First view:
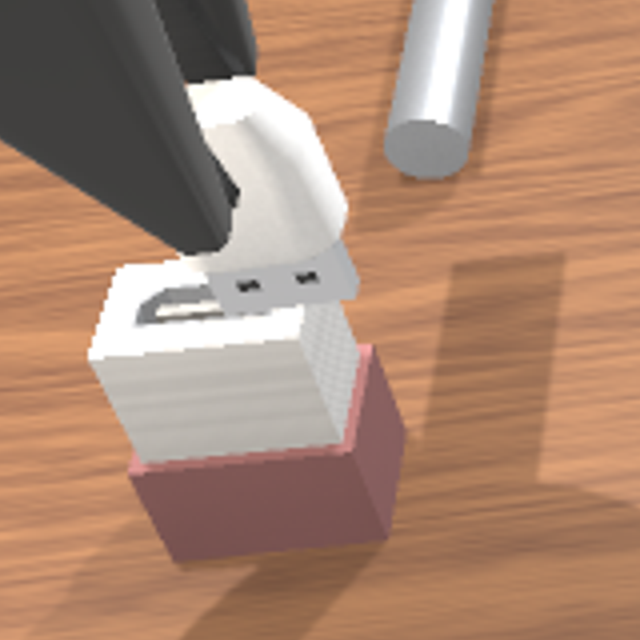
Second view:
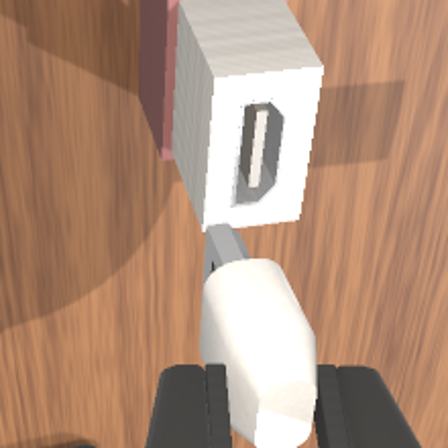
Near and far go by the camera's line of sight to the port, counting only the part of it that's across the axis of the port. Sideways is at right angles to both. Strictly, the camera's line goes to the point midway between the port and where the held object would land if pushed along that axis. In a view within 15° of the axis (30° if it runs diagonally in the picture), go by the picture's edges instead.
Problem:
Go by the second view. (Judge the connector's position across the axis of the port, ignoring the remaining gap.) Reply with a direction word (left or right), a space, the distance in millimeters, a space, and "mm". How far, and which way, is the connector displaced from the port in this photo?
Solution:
left 10.0 mm

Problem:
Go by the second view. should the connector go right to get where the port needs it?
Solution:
yes

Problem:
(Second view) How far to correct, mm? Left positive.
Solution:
-10.0 mm

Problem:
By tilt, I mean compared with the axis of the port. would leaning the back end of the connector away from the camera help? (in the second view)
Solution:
yes

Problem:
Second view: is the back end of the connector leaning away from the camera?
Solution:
no

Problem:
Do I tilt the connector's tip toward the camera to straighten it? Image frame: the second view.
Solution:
Yes.

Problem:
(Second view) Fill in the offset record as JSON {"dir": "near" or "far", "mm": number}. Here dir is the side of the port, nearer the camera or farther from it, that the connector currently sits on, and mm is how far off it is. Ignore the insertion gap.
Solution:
{"dir": "far", "mm": 9.3}

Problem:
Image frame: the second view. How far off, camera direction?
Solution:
9.3 mm too far from the camera.

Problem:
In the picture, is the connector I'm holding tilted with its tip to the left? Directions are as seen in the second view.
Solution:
Yes

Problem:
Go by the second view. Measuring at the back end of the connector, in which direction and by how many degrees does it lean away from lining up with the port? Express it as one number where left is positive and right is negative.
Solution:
-1.6°

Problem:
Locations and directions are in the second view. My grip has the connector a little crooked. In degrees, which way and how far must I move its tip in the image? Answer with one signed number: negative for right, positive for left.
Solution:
-1.6°
